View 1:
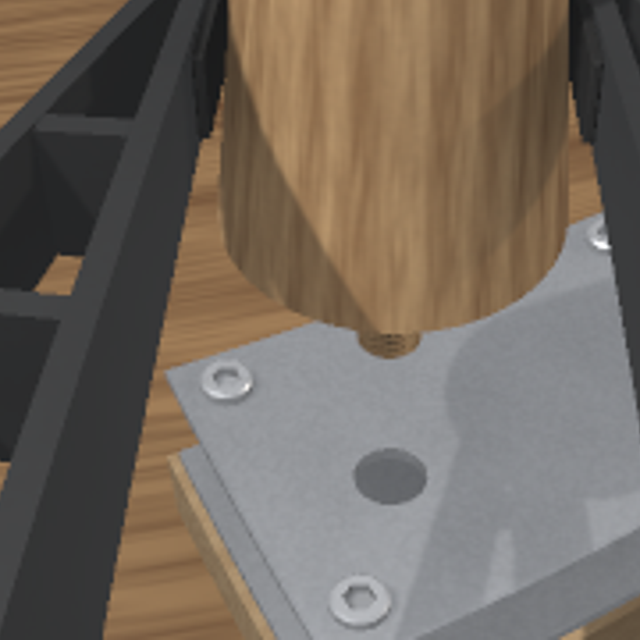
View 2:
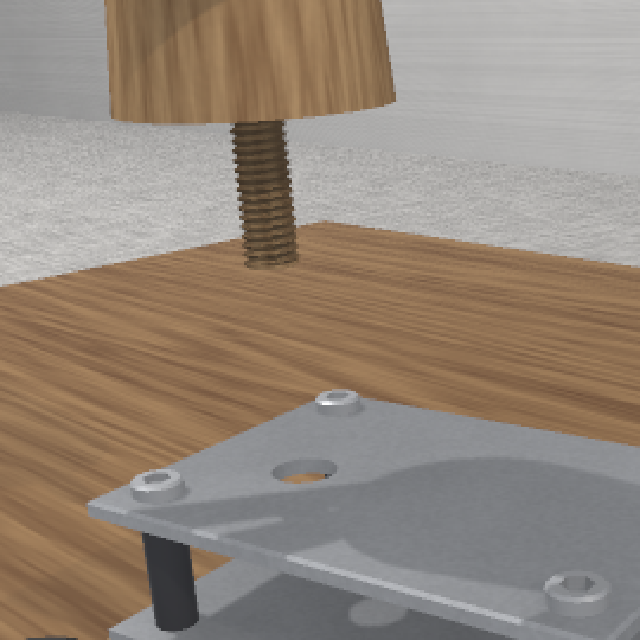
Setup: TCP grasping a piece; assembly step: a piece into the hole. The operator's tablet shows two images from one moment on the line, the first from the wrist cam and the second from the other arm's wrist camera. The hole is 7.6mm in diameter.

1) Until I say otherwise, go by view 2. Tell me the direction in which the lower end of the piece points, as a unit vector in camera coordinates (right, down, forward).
[0.04, 0.91, 0.40]
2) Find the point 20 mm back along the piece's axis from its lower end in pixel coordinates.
[251, 65]
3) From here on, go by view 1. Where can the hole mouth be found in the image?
[390, 476]
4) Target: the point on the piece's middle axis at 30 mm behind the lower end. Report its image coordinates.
[397, 67]
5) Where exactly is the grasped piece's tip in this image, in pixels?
[389, 336]
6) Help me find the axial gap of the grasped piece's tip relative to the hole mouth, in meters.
0.024 m
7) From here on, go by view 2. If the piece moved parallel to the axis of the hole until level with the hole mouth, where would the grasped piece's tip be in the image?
[293, 471]
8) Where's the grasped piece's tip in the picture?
[272, 264]
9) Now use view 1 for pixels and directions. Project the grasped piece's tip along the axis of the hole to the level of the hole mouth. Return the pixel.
[386, 485]
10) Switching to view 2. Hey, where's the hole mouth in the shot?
[304, 470]
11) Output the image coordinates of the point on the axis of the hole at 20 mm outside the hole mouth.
[288, 297]
